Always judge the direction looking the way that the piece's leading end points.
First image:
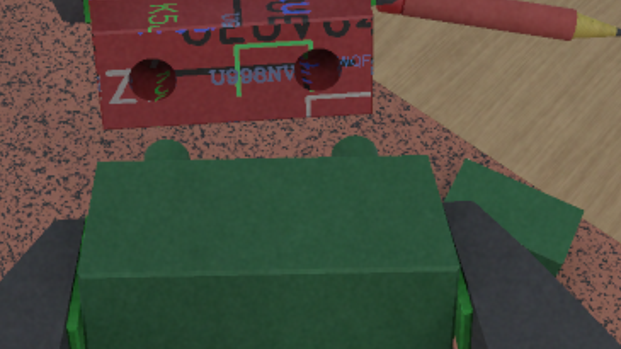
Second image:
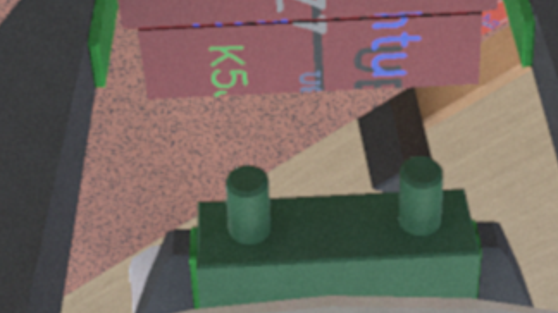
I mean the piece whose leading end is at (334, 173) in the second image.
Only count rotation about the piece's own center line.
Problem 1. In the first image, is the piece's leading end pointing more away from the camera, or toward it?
Away
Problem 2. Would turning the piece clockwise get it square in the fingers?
No
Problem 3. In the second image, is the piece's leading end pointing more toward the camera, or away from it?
Toward
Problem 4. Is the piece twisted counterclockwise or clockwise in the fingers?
Clockwise
